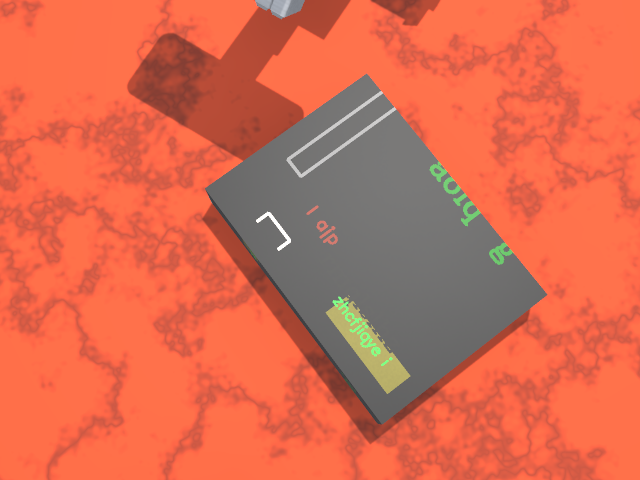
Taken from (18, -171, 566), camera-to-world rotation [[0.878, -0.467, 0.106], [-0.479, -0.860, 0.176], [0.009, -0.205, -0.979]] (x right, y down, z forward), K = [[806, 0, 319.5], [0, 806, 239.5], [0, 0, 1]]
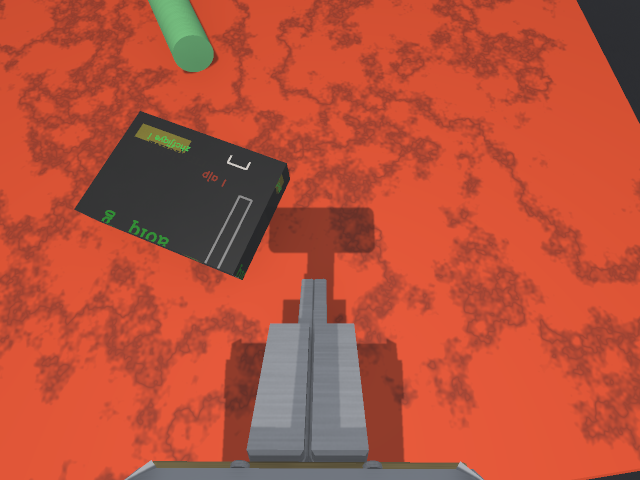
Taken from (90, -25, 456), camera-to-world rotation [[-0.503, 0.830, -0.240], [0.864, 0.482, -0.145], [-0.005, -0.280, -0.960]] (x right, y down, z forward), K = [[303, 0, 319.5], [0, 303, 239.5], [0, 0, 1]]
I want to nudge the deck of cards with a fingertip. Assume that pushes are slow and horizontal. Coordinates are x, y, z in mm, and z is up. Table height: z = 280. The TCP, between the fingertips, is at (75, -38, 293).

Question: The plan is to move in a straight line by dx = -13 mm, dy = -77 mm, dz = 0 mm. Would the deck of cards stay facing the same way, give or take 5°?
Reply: Yes.

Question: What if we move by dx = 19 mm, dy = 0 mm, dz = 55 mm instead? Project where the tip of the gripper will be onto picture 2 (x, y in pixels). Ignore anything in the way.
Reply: (282, 317)
